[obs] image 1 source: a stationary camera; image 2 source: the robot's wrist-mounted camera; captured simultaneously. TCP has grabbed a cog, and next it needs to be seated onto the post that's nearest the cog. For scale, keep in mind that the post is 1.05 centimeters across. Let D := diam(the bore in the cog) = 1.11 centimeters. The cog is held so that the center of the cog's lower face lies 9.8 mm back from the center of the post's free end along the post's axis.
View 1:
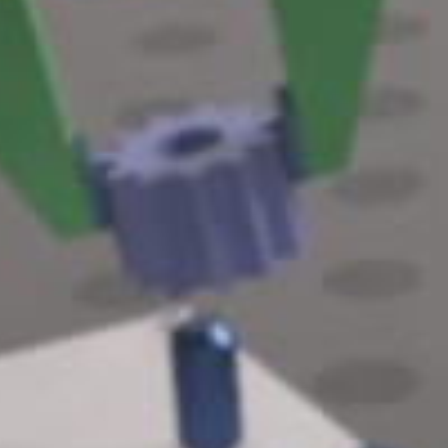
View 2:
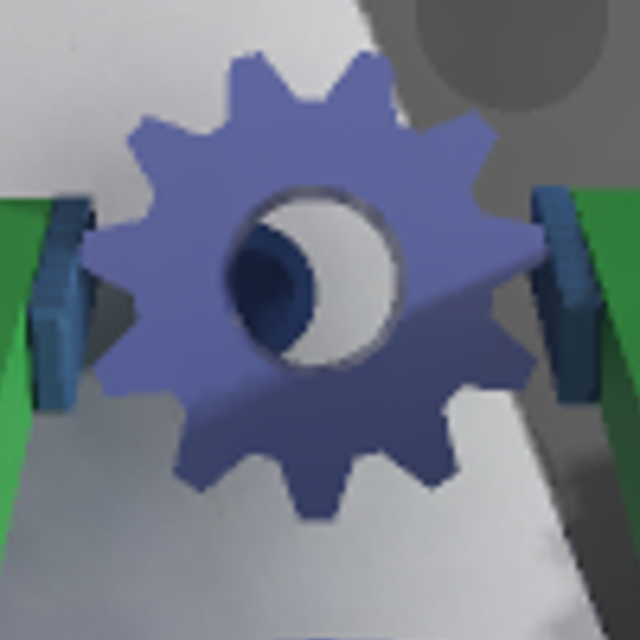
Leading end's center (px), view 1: [216, 258]
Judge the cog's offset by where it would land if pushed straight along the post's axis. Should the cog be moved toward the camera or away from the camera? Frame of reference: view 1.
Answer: toward the camera
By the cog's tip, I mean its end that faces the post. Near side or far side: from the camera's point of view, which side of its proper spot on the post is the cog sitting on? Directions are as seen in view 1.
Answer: Far side
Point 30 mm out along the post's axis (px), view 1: [184, 135]
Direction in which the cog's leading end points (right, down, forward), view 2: [0.01, 0.17, 0.99]
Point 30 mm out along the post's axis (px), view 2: [309, 292]
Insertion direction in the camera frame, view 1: [0.06, 0.91, 0.42]
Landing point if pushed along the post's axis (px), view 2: [293, 282]
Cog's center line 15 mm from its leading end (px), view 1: [193, 167]
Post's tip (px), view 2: [249, 293]
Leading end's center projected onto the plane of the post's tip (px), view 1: [221, 317]
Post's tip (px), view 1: [200, 322]
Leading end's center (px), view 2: [313, 281]
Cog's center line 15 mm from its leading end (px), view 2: [313, 279]
